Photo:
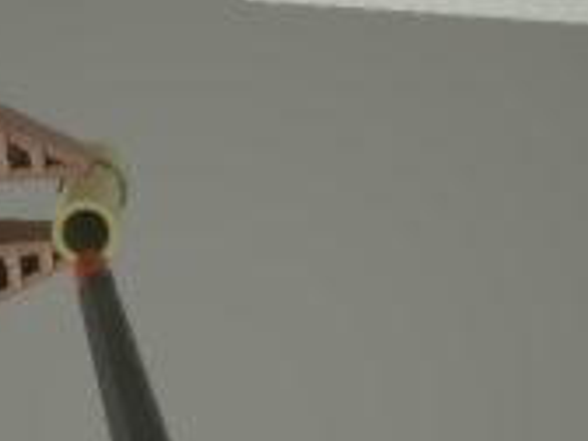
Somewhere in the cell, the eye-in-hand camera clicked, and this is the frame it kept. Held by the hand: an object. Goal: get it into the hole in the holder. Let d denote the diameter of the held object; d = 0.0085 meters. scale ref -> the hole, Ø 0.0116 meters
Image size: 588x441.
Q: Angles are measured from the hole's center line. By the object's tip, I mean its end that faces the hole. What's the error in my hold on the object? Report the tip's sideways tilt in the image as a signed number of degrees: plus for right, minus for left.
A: -8°

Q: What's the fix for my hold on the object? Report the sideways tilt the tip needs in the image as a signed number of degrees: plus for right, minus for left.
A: 8°

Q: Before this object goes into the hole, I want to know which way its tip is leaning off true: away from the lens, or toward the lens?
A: Away from the lens

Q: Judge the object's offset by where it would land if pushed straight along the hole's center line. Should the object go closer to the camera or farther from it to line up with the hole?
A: Closer

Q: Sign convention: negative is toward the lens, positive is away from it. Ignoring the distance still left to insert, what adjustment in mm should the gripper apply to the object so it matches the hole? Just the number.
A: -4.1

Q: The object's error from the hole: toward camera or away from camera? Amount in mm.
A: Away from camera, 4.1 mm.

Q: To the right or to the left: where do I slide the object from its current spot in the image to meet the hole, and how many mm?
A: To the left, 2.3 mm

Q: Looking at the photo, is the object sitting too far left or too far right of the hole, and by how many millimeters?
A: Too far right, 2.3 mm

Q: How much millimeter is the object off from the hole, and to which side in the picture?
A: 2.3 mm to the right
